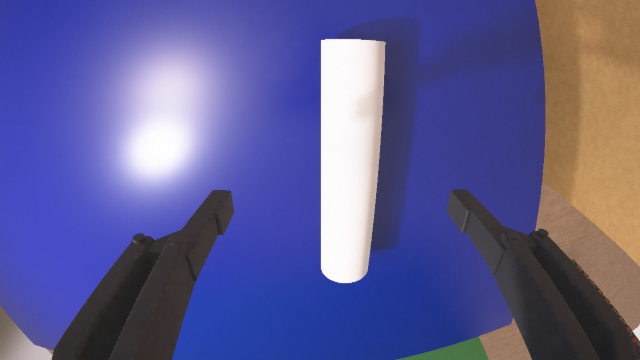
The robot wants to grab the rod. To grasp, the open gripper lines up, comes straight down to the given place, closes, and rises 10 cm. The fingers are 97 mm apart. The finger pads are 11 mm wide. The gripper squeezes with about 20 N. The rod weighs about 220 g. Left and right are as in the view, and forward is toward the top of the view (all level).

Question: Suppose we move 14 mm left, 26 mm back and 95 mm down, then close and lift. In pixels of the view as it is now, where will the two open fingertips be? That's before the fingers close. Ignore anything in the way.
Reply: (252, 170) and (378, 170)

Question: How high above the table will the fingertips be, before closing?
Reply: 10 mm

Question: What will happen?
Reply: It's held firmly, and lifts cleanly.
